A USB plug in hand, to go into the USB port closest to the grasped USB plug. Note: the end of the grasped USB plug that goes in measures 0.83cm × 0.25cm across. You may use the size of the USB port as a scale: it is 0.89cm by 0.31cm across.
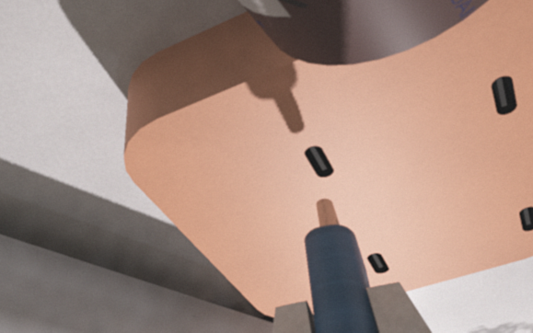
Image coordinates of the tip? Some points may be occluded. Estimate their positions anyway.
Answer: [328, 214]
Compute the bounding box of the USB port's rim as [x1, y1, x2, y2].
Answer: [304, 146, 333, 177]
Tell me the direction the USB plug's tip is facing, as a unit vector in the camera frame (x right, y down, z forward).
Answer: [0.08, -0.56, 0.82]
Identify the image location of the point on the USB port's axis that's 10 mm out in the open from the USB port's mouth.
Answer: [335, 213]
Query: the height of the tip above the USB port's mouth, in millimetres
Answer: 9.1
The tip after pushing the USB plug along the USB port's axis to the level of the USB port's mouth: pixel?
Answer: [314, 169]
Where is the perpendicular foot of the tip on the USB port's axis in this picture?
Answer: [333, 207]
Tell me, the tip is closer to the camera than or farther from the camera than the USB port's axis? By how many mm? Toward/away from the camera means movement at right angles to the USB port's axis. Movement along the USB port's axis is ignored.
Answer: 1.5 mm farther
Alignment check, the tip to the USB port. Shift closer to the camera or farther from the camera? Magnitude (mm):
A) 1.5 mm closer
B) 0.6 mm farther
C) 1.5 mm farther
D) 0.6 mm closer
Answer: A
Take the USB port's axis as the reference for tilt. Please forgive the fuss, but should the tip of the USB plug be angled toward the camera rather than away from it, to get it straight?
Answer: Yes
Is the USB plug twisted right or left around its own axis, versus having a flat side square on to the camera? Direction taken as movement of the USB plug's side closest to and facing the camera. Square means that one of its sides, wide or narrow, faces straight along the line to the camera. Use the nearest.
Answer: left
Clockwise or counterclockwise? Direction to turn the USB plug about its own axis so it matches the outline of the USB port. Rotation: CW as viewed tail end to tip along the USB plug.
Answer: counterclockwise
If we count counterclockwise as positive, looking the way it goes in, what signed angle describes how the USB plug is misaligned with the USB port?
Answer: -7.1°
